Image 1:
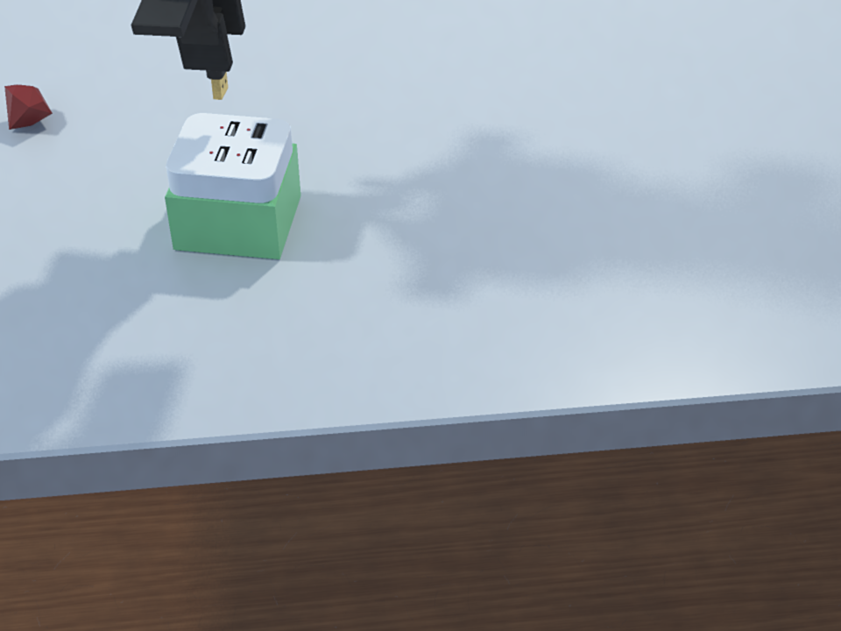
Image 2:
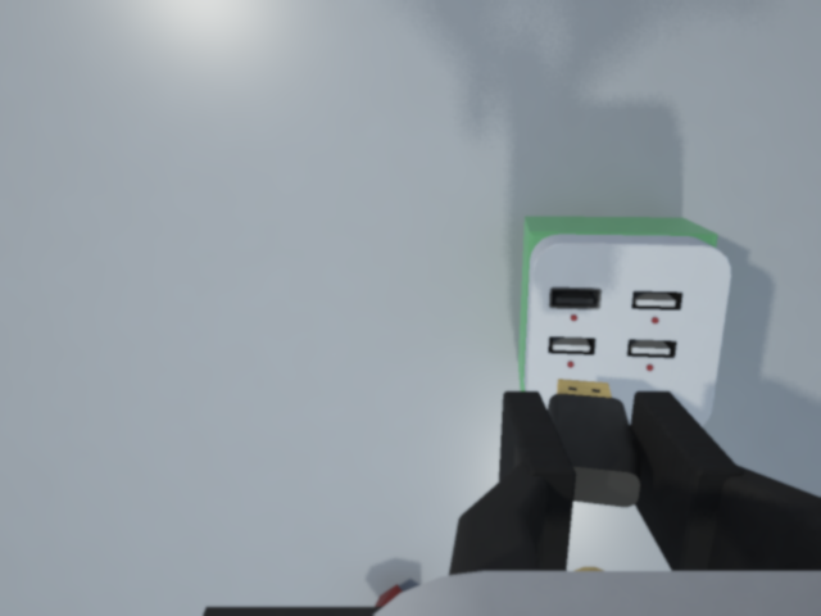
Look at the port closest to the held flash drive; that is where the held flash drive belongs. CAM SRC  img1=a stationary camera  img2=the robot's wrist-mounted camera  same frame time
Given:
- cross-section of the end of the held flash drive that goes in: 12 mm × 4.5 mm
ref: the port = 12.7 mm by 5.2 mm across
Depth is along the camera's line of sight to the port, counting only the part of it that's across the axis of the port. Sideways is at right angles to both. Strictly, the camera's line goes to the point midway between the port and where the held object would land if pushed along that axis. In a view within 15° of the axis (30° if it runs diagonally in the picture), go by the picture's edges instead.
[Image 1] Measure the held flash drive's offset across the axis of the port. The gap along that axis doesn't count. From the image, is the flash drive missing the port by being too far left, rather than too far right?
Yes
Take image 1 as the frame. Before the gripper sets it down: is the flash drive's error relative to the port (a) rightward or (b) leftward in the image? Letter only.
b
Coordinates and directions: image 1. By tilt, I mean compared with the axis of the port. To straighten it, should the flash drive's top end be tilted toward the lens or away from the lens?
Toward the lens, 4 degrees.
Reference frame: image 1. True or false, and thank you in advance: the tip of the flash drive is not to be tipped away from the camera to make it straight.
False
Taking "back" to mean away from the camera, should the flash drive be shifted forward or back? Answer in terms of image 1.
forward
